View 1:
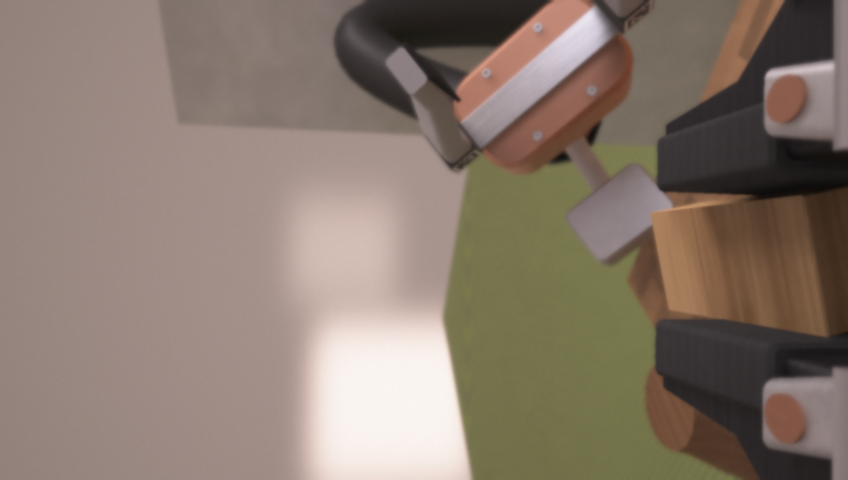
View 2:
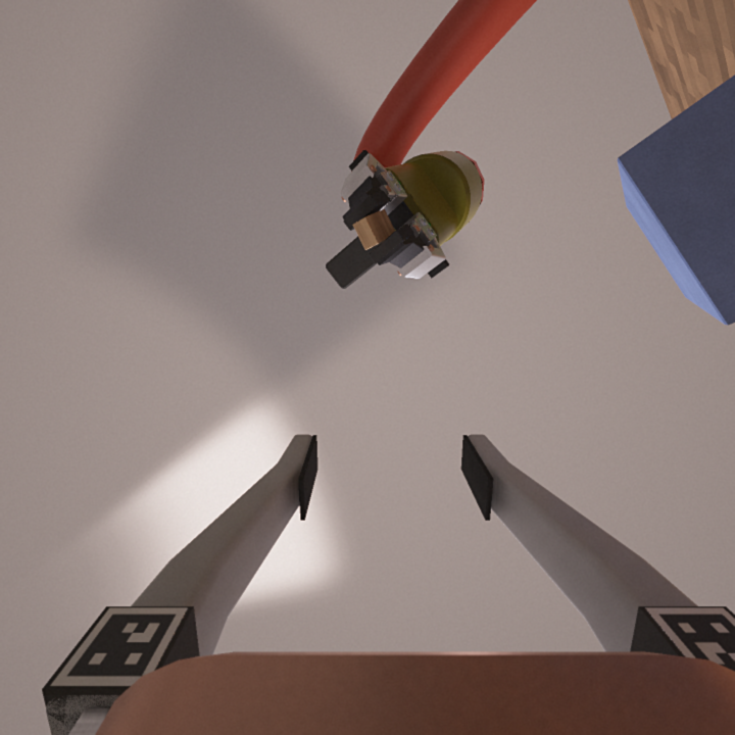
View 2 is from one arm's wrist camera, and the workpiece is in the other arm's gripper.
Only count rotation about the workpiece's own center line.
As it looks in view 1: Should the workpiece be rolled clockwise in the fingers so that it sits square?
Yes
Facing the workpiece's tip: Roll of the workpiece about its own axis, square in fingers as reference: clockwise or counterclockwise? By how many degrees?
12° clockwise
